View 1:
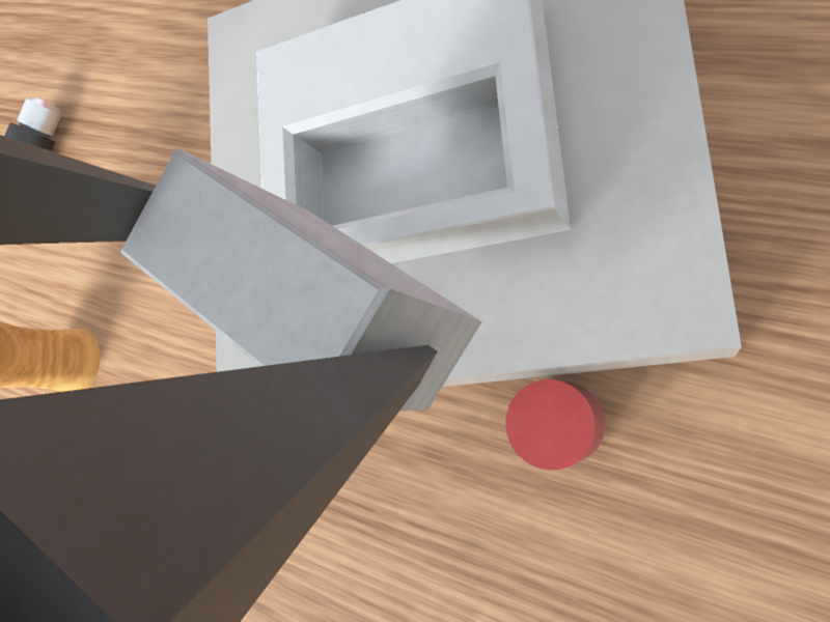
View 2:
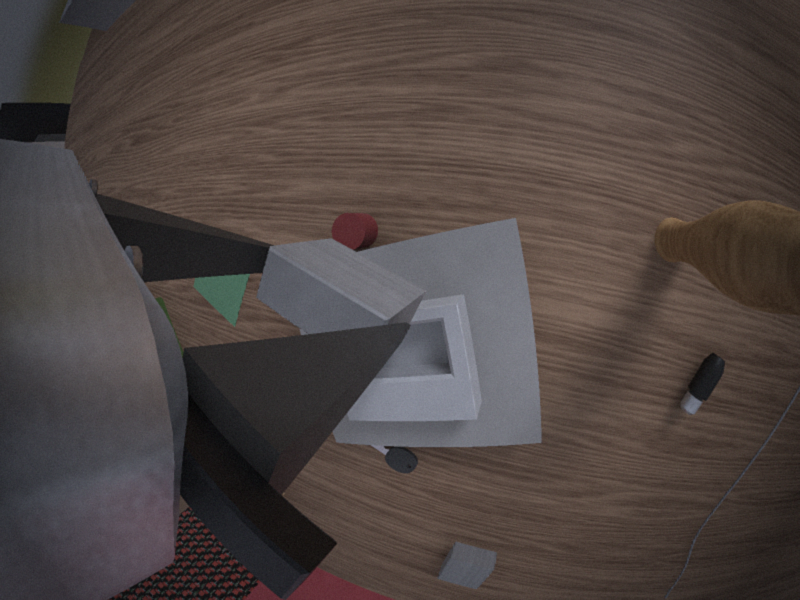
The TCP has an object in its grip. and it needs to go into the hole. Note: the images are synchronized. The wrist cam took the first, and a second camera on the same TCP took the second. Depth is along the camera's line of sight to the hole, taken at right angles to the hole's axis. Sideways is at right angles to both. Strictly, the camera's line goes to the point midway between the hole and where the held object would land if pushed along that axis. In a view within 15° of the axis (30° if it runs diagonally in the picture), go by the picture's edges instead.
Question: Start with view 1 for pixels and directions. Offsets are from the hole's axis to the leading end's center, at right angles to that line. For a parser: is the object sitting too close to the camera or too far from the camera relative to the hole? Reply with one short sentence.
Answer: It is too close to the camera.
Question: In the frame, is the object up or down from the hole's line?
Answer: It's down from the line in the frame.
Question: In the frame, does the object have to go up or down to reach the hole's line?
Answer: It has to go up in the frame.
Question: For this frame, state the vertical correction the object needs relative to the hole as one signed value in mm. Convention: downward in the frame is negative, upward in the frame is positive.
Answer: +32.1 mm
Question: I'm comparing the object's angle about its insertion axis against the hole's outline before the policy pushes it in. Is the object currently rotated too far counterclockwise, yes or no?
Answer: No.
